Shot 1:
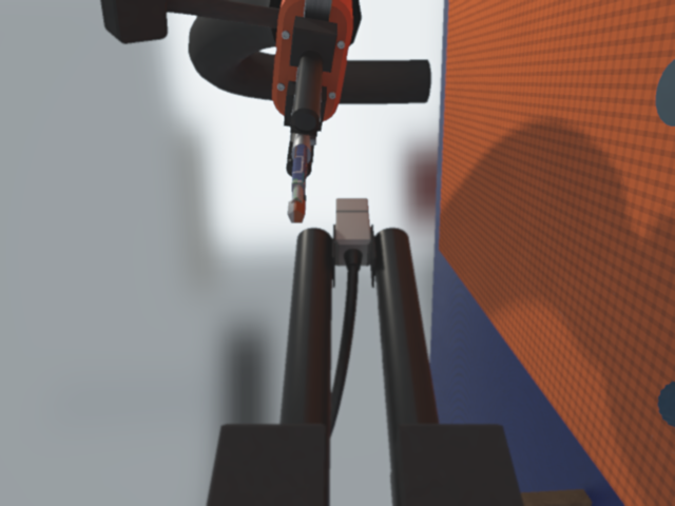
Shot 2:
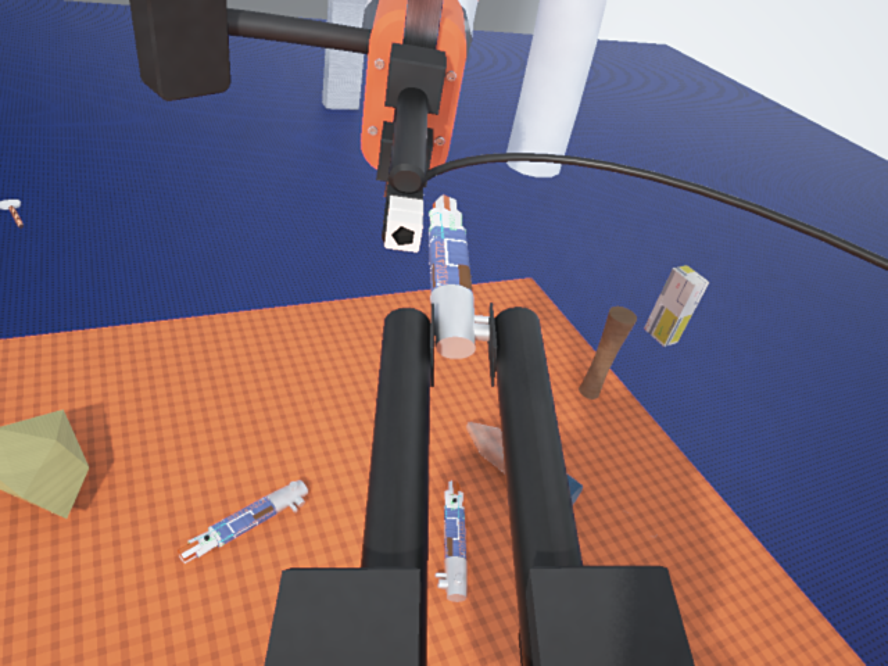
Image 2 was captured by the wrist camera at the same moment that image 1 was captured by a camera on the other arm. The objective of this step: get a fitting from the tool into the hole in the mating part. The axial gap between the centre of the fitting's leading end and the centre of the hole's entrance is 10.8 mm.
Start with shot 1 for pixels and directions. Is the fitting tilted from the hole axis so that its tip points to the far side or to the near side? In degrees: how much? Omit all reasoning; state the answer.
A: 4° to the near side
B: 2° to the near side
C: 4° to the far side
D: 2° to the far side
B
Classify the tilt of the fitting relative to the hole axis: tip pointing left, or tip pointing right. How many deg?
1° right
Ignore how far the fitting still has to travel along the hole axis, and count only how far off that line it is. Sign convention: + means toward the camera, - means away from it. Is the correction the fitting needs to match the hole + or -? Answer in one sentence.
The correction is +.
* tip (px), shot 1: [296, 217]
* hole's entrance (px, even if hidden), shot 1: [351, 211]
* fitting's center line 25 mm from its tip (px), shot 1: [299, 183]
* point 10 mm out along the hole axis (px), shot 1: [351, 195]
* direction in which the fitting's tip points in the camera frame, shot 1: [0.02, 0.66, -0.75]
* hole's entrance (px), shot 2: [403, 236]
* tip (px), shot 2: [444, 204]
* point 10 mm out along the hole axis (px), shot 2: [402, 252]
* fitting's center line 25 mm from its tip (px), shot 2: [448, 247]
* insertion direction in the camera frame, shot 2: [-0.01, -0.67, 0.74]
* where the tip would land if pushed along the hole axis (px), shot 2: [444, 188]
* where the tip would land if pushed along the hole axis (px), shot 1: [294, 235]
